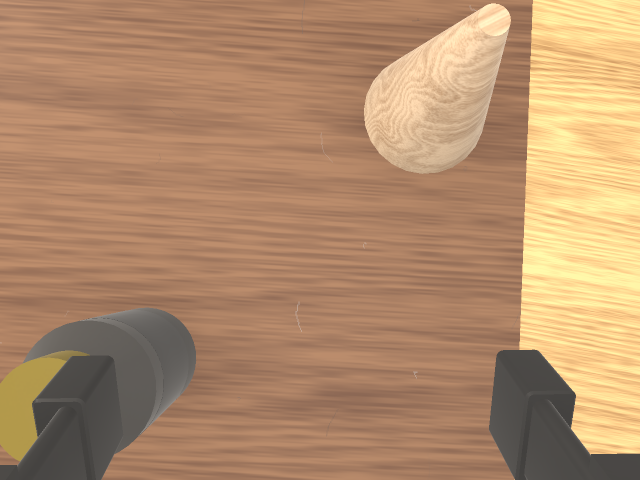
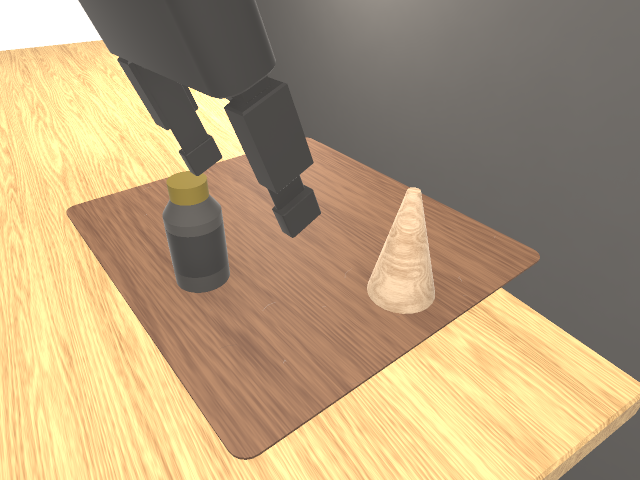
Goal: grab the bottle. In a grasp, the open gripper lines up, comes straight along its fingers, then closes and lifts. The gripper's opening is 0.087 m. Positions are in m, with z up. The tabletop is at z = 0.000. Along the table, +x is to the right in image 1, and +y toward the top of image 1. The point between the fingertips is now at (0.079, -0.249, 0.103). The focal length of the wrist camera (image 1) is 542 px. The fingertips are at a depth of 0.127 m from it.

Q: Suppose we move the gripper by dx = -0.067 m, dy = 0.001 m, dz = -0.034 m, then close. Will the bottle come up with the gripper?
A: Yes

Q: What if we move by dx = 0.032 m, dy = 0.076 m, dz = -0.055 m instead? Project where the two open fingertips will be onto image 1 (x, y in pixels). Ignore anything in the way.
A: (273, 136) and (524, 135)

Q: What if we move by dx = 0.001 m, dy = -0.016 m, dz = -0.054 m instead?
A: (178, 410) and (441, 406)

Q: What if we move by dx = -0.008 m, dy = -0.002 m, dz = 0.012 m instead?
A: (59, 422) and (471, 415)

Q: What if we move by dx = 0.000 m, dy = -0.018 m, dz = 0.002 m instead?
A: (114, 479) and (496, 471)

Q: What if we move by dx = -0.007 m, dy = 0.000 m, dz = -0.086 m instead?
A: (176, 346) and (398, 343)
